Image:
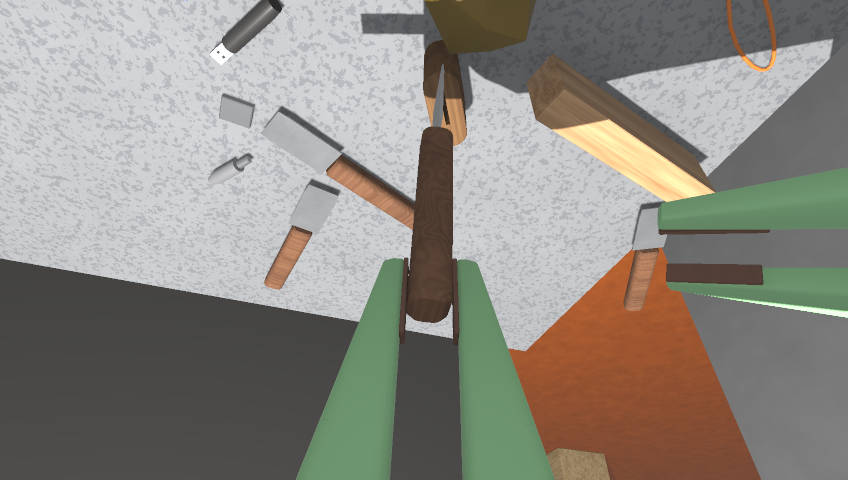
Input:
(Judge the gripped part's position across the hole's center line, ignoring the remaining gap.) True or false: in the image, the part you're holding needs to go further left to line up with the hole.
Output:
False
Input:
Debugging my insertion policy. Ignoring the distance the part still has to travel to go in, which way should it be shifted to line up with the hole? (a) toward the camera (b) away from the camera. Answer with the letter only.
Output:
b
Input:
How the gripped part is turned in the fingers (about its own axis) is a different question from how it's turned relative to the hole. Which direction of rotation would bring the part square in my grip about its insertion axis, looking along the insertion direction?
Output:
Counterclockwise
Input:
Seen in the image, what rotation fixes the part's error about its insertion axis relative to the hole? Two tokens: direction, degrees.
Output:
anticlockwise 20
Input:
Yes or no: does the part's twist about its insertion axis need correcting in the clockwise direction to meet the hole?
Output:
No
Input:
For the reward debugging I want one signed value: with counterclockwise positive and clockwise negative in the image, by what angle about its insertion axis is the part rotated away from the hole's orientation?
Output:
-20°
